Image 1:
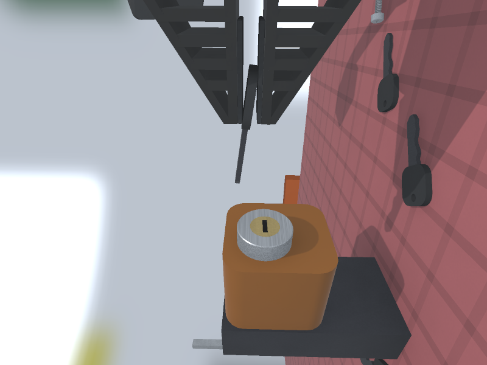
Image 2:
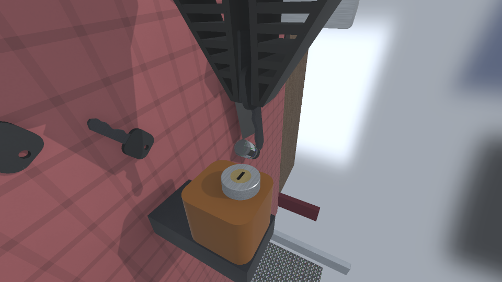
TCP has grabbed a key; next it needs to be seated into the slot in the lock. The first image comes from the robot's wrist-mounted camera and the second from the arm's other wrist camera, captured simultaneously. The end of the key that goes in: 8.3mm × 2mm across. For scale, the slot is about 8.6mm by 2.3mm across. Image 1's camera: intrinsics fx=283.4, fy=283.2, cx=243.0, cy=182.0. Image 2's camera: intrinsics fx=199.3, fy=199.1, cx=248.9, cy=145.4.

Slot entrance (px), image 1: (264, 226)
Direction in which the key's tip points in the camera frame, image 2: [0.12, 0.86, 0.50]
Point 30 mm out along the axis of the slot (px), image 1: (268, 172)
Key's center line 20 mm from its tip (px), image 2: (256, 116)
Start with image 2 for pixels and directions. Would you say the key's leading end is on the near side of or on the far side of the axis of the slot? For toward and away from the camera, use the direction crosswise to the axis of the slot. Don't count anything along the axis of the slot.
Near side
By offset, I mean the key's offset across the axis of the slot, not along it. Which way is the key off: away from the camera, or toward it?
toward
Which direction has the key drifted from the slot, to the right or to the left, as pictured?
It has drifted to the right.
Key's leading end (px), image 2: (259, 148)
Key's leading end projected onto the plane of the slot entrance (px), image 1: (237, 227)
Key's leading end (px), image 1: (237, 181)
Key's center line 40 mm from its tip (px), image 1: (251, 85)
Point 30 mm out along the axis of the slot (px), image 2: (239, 137)
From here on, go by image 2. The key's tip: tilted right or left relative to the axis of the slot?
Right
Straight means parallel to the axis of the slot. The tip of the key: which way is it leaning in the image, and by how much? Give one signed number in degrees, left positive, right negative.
-7°
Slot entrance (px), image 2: (240, 175)
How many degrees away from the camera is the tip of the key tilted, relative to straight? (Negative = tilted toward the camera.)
-3°
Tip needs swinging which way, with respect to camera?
Away from the camera.
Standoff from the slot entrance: 25.8 mm
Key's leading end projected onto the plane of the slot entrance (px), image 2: (258, 180)
